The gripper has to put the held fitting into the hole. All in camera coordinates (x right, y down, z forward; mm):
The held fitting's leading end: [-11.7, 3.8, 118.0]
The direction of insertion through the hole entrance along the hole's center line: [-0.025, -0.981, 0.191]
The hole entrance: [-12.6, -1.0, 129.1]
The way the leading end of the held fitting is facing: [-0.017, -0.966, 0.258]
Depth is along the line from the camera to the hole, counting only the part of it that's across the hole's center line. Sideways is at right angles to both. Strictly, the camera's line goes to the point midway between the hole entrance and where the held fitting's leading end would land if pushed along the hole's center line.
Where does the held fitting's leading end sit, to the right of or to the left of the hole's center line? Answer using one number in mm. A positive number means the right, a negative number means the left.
-0.2

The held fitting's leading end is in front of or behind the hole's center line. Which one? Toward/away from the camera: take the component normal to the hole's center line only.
In front

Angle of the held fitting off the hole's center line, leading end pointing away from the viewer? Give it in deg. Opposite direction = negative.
4

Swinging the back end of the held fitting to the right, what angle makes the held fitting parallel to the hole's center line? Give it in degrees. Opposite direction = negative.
1
